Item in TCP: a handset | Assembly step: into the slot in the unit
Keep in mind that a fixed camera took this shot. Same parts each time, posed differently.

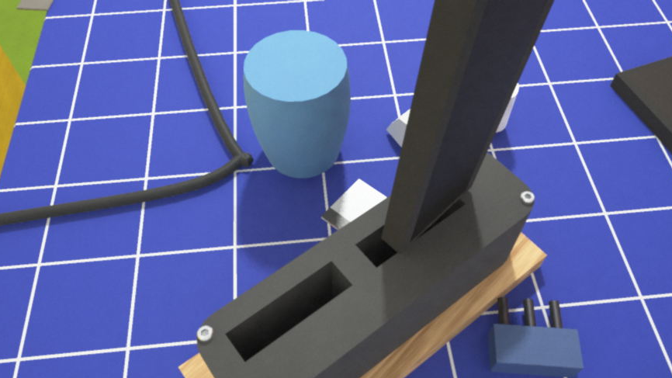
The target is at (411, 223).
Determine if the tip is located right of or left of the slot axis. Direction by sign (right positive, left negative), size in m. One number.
+0.0053
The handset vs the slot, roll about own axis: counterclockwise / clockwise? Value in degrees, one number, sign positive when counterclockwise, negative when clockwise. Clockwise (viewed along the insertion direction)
+7.1
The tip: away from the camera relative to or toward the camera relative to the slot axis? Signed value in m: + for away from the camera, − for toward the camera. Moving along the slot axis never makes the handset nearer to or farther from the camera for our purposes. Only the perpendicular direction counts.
+0.0061
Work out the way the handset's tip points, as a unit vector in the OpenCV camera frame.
[-0.05, 0.50, 0.86]

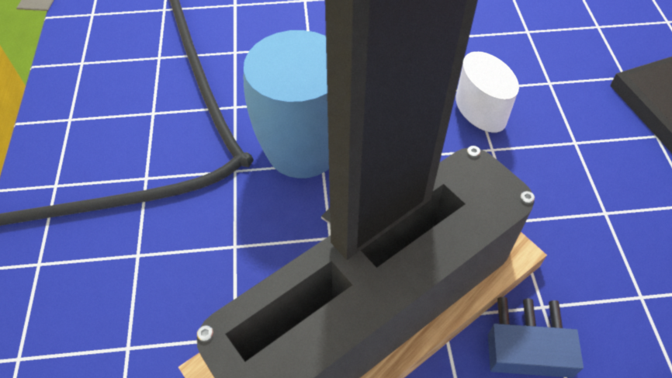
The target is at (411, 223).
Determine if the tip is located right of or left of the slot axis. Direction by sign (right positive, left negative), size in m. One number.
-0.0122
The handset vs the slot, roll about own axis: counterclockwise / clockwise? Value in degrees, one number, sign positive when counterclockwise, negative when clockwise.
+1.1
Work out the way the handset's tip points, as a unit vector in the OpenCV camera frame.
[-0.01, 0.55, 0.83]

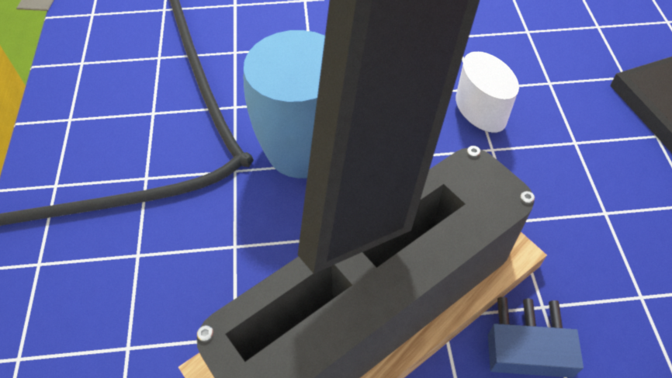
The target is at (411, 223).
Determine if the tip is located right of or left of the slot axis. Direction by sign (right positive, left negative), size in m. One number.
-0.0205
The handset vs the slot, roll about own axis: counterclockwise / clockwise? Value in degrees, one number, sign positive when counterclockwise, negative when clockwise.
-2.7
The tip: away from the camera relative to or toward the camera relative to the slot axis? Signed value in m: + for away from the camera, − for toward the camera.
-0.0220
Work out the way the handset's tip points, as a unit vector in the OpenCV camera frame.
[-0.14, 0.75, 0.65]

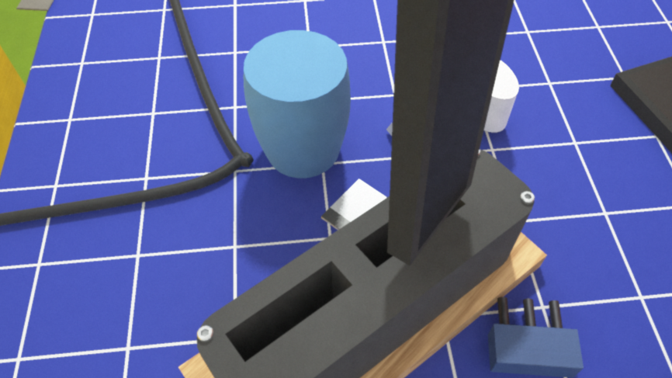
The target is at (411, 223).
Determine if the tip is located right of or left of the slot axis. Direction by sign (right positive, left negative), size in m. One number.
+0.0069
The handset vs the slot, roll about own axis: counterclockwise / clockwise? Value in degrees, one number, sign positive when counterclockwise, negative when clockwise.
+15.4
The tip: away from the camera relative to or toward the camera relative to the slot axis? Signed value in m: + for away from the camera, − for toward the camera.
-0.0023
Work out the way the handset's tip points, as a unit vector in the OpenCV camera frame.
[0.04, 0.57, 0.82]

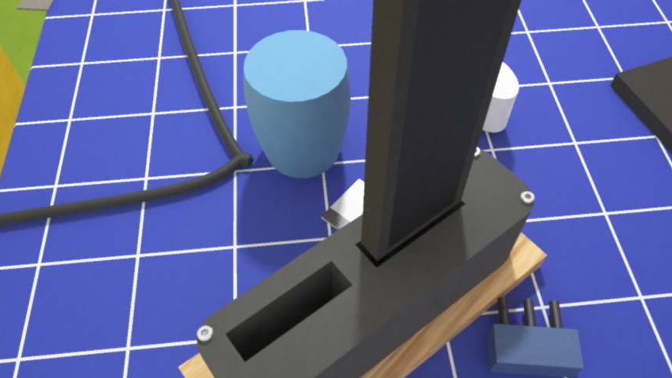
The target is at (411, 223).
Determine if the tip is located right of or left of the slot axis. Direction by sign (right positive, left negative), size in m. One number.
0.0000
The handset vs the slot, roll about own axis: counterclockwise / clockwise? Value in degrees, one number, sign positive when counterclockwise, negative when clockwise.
0.0
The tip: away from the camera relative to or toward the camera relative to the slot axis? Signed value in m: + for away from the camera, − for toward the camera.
0.0000
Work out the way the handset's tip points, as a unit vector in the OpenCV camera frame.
[0.00, 0.55, 0.83]

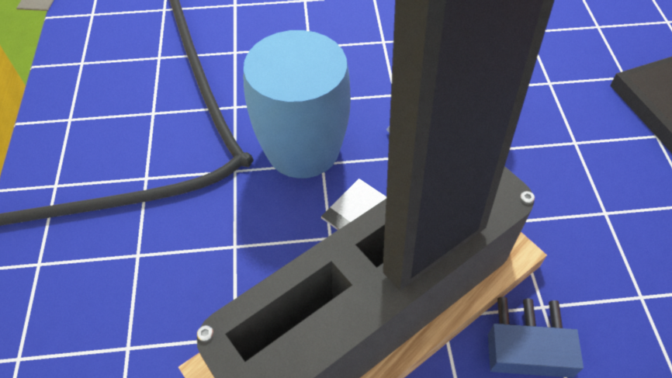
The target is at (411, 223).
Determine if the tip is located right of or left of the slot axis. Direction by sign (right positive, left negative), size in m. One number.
+0.0116
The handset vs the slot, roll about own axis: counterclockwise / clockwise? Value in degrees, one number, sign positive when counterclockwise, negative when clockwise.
-0.6
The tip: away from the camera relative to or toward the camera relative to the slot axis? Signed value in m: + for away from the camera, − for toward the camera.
-0.0111
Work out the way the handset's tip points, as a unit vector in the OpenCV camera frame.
[0.03, 0.58, 0.81]

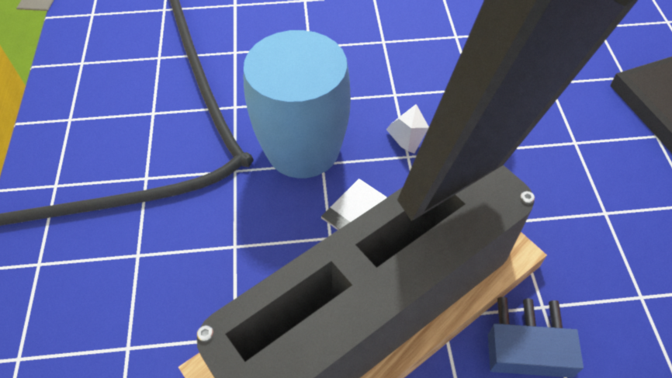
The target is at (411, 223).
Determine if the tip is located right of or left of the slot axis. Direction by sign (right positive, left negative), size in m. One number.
+0.0115
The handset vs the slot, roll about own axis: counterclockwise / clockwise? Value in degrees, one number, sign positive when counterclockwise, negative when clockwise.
-5.3
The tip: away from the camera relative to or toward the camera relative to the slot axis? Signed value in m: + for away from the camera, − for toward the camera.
+0.0143
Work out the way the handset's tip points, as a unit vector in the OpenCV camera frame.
[-0.06, 0.32, 0.95]
